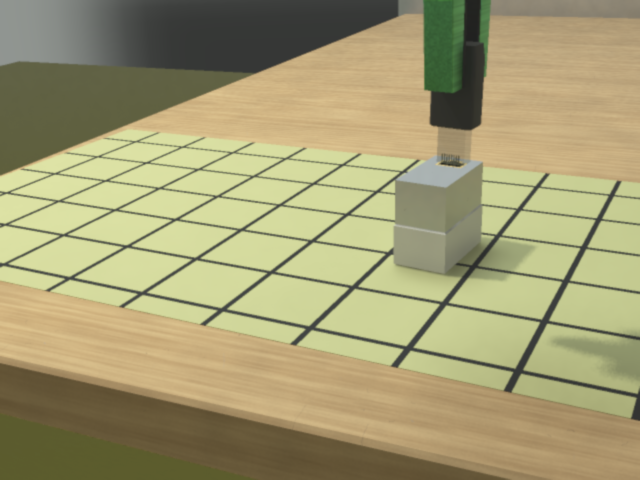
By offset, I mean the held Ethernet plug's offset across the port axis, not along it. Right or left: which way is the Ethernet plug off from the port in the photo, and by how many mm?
Right, 1 mm
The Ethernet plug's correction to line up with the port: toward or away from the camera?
Away
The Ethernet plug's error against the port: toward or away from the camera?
Toward
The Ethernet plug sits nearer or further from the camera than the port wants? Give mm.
Nearer, 89 mm.
